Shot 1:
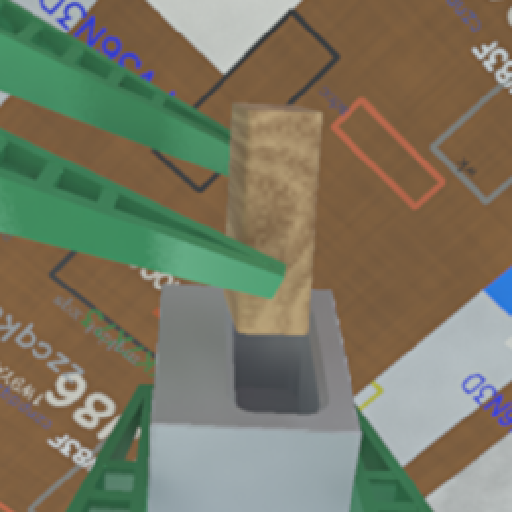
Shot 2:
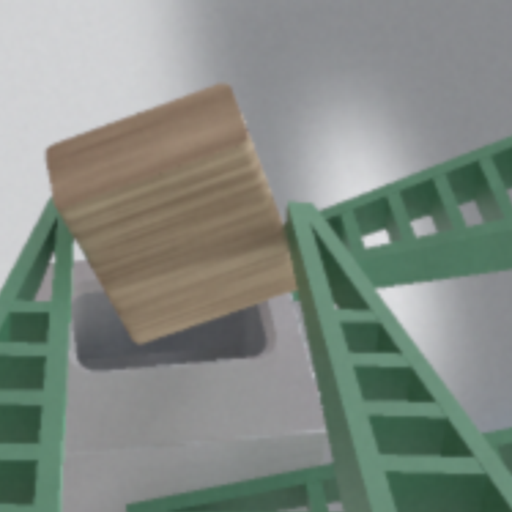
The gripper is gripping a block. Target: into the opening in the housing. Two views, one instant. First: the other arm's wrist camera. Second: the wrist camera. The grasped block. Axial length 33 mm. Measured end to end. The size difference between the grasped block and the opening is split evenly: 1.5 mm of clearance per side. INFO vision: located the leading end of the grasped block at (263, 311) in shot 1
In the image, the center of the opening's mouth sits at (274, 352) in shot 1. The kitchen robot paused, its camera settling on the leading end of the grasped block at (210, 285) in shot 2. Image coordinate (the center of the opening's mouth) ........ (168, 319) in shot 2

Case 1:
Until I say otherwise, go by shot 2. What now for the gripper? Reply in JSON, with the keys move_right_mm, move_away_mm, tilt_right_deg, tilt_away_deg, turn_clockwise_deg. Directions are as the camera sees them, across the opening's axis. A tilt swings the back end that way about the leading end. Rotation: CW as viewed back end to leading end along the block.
{"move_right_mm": -5.5, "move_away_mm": 1.7, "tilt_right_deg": 19, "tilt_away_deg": 5, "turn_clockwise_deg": 3}
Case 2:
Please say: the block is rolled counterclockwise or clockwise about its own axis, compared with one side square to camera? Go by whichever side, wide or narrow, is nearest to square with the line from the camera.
clockwise
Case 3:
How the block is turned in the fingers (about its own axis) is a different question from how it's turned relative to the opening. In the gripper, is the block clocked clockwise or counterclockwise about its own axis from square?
counterclockwise
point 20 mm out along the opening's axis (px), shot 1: (284, 254)
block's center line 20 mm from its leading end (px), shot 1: (269, 189)
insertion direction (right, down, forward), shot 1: [-0.04, 0.88, 0.48]
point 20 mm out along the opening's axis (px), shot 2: (176, 235)
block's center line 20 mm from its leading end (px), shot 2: (171, 203)
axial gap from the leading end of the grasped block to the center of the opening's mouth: 11.9 mm
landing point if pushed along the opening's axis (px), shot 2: (204, 333)
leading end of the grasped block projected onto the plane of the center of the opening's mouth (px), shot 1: (257, 369)
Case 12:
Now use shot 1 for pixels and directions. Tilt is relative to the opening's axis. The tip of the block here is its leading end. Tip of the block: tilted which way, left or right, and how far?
2° to the right
